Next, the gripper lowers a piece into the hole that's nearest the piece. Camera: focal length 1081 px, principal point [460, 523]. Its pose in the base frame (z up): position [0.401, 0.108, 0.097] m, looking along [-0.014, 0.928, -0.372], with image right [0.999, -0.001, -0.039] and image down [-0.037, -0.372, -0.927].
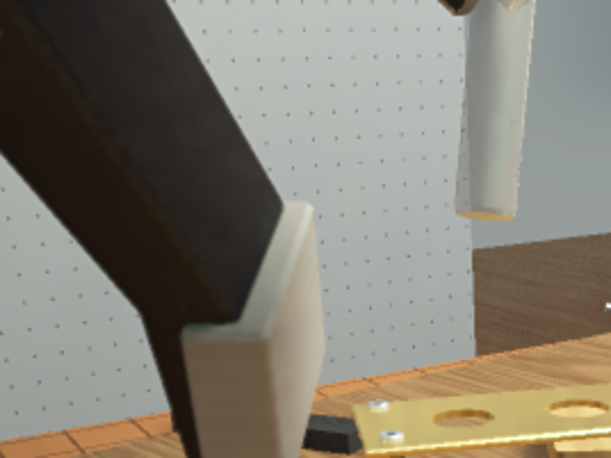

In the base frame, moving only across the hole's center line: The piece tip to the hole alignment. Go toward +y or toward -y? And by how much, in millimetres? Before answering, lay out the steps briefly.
Move to the right ≈ -5.8 mm, along [1.00, 0.00, 0.00]
Move away from the viewer ≈ -3.7 mm, along [0.00, 1.00, 0.00]
y: -5.8 × 0.0 + -3.7 × 1.0 = -3.7 mm
=> 3.7 mm -y
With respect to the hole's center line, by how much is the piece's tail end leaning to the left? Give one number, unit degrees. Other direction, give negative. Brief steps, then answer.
Tip at [484, 216]
30 mm back along its center line: [498, 57]
If it were straight, that would be at [479, 50]
The difference has a component of 19.7 px to the right
At about 5.28 px/mm, that's 19.7 / 5.28 = 3.7 mm
Its tail end leans asin(3.7 / 30) = 7° that way, so its tip points to the left
=> -7
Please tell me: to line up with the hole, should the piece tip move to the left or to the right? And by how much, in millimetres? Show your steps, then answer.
Tip at [484, 216], hole at [462, 418]
Gap along the axis ≈ 39.9 mm
Pushed straight in, it lands at [490, 412]
Its miss has a component of 27.6 px to the right
Scale that way ≈ 4.79 px/mm
Offset = 27.6 / 4.79 = 5.8 mm
=> 5.8 mm left
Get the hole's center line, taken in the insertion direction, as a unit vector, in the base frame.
[0.00, 0.00, -1.00]
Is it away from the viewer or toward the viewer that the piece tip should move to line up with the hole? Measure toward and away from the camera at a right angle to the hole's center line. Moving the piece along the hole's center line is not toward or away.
toward
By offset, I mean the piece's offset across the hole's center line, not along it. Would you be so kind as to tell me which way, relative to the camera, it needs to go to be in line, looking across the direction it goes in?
Toward the camera
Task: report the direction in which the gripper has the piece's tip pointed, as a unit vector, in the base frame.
[-0.13, -0.24, -0.96]
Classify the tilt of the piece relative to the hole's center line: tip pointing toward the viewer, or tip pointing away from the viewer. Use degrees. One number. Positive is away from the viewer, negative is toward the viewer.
-14
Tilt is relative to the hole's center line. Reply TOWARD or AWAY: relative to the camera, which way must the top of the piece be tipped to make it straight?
TOWARD
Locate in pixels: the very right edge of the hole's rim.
[494, 417]
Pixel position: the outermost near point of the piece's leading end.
[485, 212]
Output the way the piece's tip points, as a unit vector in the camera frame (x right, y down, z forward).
[-0.09, 0.99, 0.14]
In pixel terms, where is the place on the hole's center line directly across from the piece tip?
[454, 219]
